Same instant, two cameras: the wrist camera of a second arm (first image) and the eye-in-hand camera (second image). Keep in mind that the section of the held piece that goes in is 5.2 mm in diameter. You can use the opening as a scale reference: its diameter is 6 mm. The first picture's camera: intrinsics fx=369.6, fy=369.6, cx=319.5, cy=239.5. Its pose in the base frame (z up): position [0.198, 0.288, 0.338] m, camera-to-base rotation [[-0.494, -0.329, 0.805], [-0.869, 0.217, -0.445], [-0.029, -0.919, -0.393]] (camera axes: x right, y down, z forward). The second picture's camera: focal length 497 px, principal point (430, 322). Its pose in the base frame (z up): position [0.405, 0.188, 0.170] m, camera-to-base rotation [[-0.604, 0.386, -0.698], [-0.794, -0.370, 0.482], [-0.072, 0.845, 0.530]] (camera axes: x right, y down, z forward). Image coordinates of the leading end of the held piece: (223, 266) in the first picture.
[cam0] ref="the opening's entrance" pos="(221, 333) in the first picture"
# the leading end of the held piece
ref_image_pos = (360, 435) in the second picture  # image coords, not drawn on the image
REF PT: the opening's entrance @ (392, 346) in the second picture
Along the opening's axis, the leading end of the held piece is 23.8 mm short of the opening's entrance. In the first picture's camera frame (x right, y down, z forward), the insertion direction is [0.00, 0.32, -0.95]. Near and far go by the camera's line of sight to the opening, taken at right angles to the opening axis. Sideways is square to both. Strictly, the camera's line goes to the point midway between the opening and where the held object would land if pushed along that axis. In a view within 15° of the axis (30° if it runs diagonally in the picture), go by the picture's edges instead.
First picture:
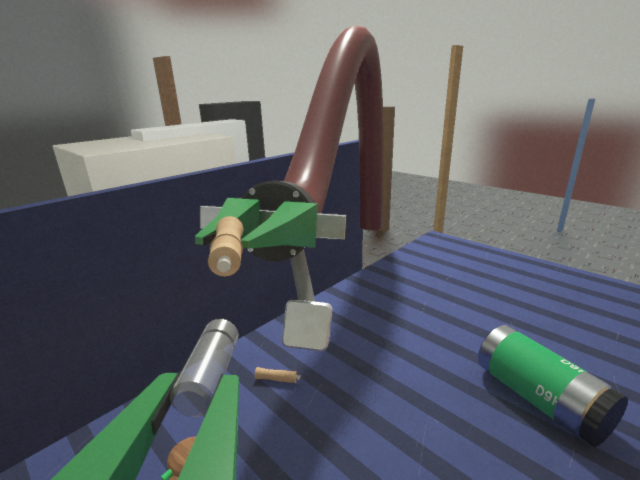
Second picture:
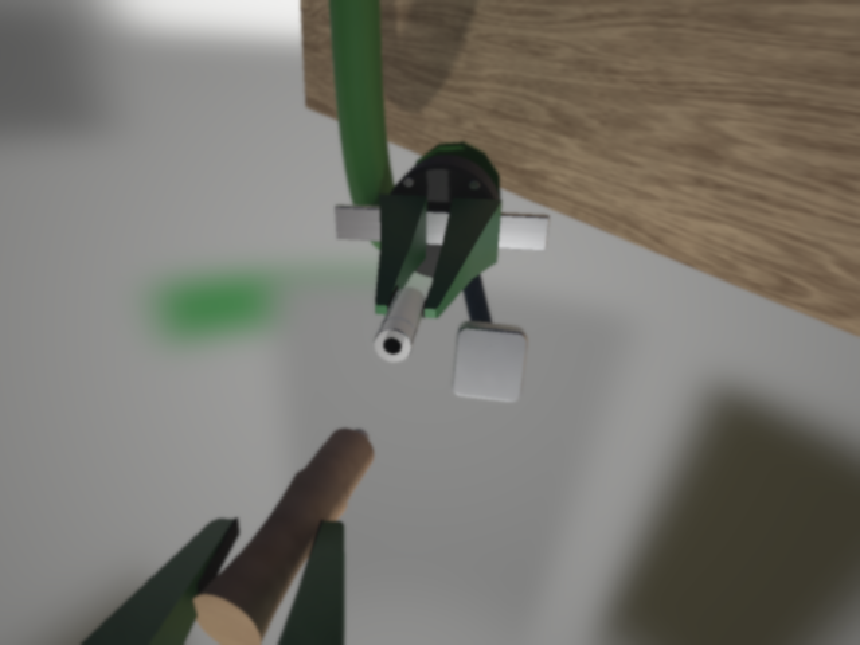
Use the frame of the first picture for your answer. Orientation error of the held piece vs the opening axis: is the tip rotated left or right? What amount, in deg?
9° right
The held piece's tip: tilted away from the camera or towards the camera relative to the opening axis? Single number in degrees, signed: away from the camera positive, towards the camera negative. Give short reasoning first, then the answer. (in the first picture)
Tip at (223, 266)
50 mm back along its center line: (229, 232)
If it were straight, that would be at (247, 230)
The difference has a component of 9.6 px away from the camera
At about 1.77 px/mm, that's 9.6 / 1.77 = 5.4 mm
Its back end leans asin(5.4 / 50) = 6° that way, so its tip points towards the camera
So: -6
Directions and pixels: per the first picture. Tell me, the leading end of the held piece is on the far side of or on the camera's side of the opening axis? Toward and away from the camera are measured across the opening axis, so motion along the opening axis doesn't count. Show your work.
The first picture: tip at (223, 266), opening at (221, 333)
The second picture: tip at (360, 435), opening at (392, 346)
Let g be the gap along the axis, d the offset away from the first picture's camera, and s the offset to the right in the first picture
s ≈ -11.0 mm
In the first picture it looks 24.0 mm out along the axis: 0.58 g - 0.81 d - 0.06 s = 24.0
In the second picture it looks 1.1 mm across the axis (right is positive): -0.73 d + 0.68 s = 1.1
Solving: g = 23.8 mm, d = -11.8 mm
So: Camera's side
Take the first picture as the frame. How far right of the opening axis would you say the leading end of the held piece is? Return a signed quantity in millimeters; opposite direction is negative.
-11.0
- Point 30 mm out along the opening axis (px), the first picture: (239, 294)
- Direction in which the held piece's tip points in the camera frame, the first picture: [0.19, 0.29, -0.94]
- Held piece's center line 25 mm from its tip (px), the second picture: (314, 500)
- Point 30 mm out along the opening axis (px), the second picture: (368, 405)
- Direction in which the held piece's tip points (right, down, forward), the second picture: [0.31, -0.40, 0.86]
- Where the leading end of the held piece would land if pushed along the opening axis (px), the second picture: (379, 387)
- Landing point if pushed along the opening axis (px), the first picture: (206, 293)
